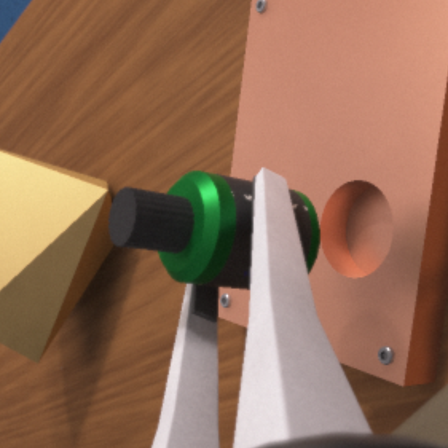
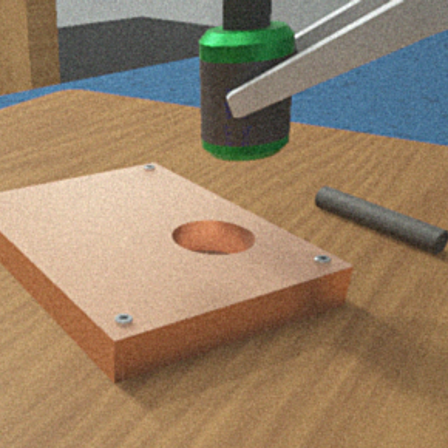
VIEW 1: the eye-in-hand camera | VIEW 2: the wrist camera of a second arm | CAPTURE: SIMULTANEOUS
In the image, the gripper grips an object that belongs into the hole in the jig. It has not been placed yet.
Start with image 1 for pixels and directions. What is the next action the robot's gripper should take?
Tilt the object's rear end 4° down in the image and 4° toward the camera, pivoting on its leading end. Move the object 3.8 mm up in the image and 4.2 mm away from the camera. Then slide it straight in.
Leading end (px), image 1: (292, 242)
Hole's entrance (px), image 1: (354, 228)
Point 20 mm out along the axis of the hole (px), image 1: (293, 224)
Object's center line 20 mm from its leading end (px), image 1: (213, 230)
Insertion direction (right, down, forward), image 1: [0.77, 0.04, 0.64]
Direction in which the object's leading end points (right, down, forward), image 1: [0.81, 0.12, 0.58]
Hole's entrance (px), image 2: (213, 236)
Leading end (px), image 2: (244, 150)
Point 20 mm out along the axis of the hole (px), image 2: (220, 164)
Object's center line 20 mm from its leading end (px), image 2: (246, 65)
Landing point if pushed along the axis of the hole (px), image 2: (234, 237)
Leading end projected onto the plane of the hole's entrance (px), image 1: (367, 246)
